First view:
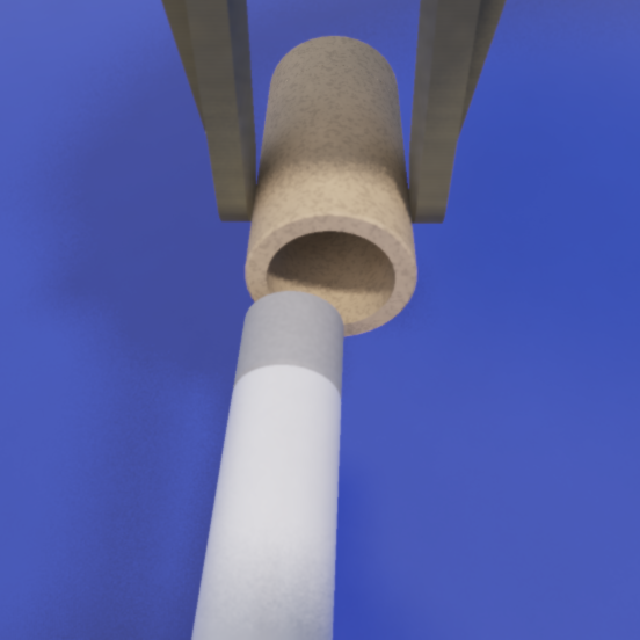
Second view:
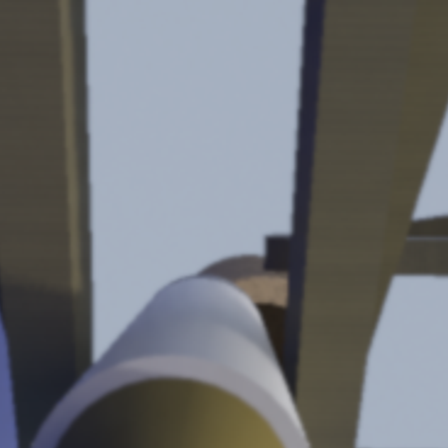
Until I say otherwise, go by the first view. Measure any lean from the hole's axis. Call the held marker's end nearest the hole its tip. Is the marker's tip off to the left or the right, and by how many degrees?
The right, 2°
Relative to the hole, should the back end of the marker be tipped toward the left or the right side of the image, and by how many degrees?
Toward the right side, 2 degrees
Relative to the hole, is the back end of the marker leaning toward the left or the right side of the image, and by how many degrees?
Toward the left side, 2 degrees
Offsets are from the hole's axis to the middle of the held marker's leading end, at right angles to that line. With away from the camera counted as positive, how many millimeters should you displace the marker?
-7.4 mm
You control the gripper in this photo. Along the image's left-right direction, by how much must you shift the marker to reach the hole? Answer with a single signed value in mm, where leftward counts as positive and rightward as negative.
-5.1 mm
